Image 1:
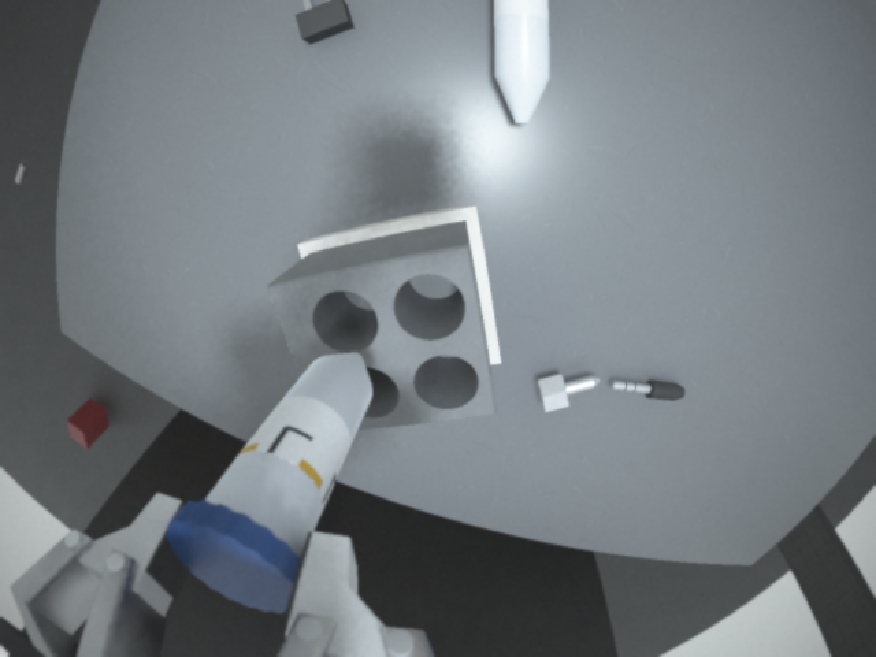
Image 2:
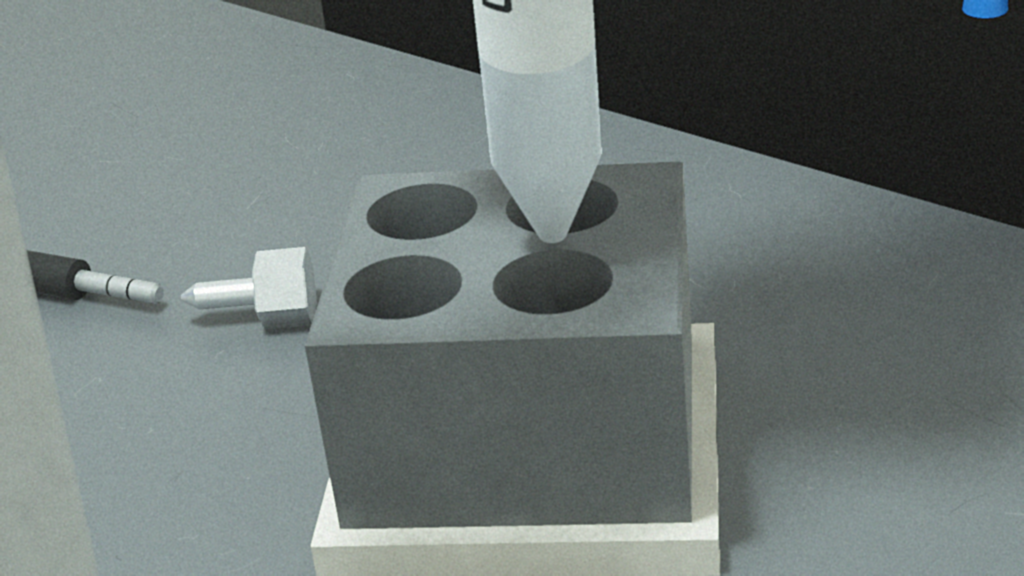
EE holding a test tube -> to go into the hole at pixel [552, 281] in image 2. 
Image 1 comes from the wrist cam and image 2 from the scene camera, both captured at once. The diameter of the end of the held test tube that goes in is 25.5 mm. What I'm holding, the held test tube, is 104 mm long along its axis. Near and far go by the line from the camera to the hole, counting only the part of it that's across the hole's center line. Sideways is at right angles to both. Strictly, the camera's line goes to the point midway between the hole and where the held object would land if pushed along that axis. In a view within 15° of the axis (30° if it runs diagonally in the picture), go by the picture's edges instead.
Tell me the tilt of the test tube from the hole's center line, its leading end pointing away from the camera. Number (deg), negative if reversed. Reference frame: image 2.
5

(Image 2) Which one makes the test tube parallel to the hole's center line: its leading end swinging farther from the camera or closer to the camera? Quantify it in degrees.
5° closer

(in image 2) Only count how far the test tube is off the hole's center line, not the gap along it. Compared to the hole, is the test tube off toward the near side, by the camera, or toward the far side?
Toward the far side, 15.6 mm.

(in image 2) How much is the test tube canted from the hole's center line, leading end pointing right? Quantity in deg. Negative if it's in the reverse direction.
-1

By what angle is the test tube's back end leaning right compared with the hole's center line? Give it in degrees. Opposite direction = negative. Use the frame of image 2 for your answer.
1
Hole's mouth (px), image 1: (344, 322)
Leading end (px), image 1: (355, 359)
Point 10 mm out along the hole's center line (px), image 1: (338, 333)
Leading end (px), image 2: (552, 235)
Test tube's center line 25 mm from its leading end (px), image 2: (545, 146)
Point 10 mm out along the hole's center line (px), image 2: (549, 244)
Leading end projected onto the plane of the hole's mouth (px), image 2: (553, 246)
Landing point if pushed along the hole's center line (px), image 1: (357, 355)

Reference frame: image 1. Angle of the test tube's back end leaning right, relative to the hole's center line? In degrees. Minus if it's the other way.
-4

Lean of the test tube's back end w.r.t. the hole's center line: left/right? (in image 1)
Left

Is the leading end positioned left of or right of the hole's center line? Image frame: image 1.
Right

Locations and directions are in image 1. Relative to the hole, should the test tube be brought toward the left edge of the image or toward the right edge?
It should be brought toward the left edge.
